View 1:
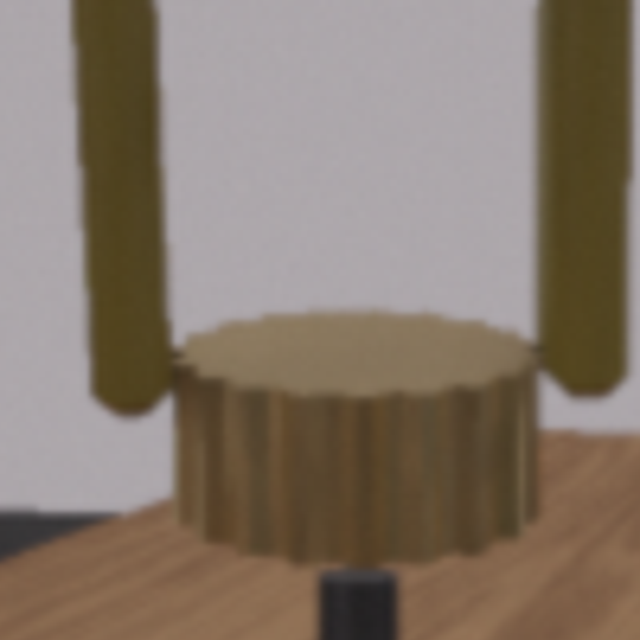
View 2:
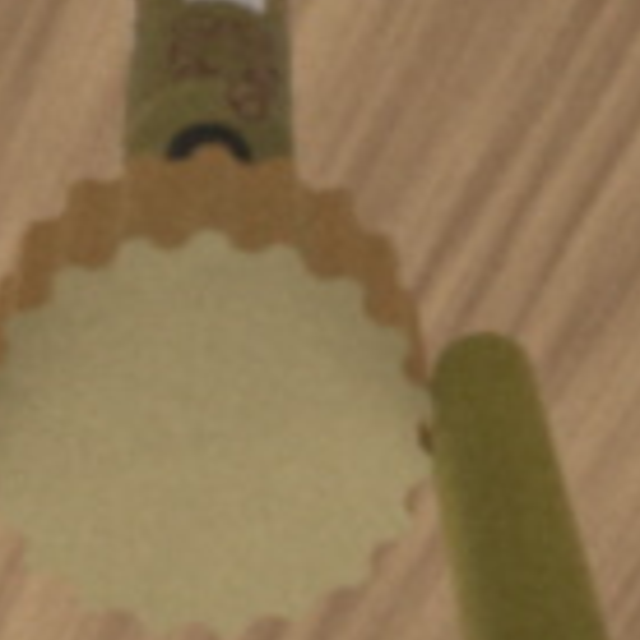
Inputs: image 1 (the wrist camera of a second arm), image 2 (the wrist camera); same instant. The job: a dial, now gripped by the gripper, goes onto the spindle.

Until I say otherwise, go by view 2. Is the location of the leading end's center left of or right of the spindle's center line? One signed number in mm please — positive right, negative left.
0

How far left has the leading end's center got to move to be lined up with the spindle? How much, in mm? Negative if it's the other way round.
0

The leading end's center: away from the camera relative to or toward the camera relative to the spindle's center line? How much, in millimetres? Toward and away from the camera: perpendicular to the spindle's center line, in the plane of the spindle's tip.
Toward, 2 mm

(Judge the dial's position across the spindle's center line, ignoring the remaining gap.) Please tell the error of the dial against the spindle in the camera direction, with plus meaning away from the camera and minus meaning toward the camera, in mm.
-2 mm

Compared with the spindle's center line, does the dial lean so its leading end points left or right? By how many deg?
Right, 0.5°

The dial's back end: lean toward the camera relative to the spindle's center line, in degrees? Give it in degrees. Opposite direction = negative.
8.9

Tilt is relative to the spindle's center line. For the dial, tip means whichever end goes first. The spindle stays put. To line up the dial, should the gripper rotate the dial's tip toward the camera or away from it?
Rotate the tip 8.9° toward the camera.
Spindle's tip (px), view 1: [357, 574]
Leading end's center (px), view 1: [356, 507]
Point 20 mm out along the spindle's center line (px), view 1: [353, 358]
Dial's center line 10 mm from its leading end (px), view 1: [356, 401]
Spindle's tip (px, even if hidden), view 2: [205, 306]
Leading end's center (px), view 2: [205, 340]
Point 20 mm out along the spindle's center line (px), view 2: [202, 471]
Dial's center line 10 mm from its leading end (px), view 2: [203, 406]
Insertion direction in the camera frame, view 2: [0.01, -0.48, 0.88]
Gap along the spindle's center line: 6 mm
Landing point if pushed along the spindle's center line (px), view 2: [206, 291]
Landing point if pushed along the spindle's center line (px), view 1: [357, 577]
